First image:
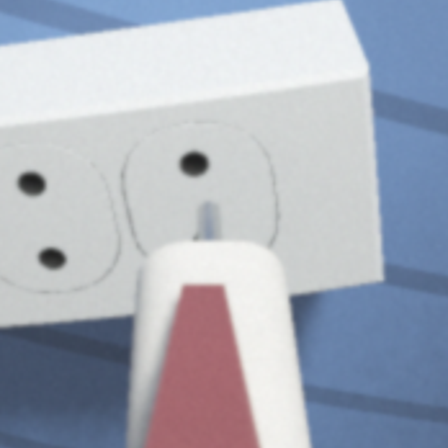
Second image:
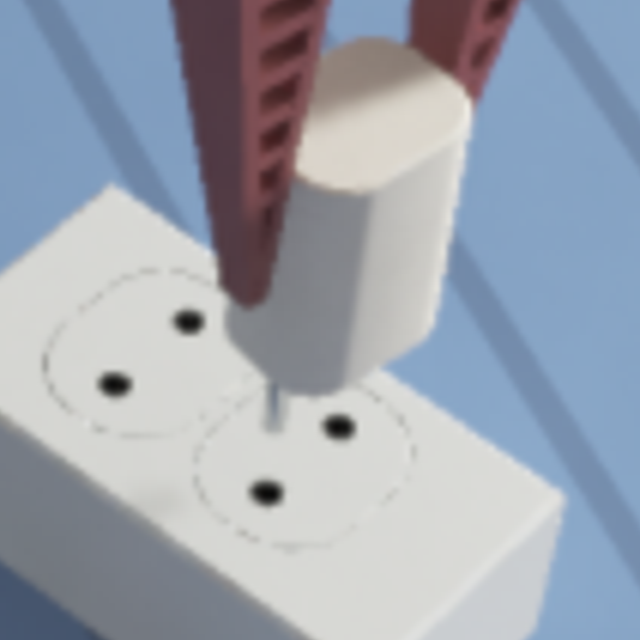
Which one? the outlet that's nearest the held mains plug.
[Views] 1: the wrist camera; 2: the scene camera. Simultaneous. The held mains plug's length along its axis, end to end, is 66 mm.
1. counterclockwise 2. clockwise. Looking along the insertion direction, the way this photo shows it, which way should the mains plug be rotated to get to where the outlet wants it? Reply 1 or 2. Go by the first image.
1

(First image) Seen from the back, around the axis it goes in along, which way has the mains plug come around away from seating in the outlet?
Clockwise

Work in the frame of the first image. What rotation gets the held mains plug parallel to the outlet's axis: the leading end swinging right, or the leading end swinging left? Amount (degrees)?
0°

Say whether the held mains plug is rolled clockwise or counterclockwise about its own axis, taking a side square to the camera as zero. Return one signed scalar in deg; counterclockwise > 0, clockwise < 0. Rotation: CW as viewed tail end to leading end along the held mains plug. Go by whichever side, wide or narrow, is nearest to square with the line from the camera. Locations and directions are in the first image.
-2

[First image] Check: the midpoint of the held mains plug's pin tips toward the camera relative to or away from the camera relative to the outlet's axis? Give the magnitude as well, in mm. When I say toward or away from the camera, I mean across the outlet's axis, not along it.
Toward, 0.1 mm

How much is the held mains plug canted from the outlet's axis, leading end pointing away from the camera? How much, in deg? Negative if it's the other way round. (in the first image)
0

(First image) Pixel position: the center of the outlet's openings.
(201, 203)

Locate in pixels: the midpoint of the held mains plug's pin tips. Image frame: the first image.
(208, 251)

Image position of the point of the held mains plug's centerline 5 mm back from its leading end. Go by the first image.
(209, 267)

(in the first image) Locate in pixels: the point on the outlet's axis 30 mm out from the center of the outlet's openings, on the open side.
(204, 295)

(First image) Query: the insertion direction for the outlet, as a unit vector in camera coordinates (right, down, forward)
[-0.02, -0.34, 0.94]

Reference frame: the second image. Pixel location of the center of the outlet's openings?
(303, 459)

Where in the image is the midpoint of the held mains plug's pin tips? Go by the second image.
(317, 398)

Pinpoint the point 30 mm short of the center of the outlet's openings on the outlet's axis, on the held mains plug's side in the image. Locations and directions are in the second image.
(319, 341)

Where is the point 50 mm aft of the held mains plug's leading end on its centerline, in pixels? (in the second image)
(348, 184)

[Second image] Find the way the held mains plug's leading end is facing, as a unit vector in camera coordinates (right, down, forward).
[-0.06, 0.62, 0.78]

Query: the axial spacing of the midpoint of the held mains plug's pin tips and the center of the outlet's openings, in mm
16.7 mm

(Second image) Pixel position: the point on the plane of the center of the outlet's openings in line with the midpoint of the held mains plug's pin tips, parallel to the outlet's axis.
(308, 463)

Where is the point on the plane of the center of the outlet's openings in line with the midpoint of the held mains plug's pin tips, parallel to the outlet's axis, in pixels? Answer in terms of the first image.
(206, 203)
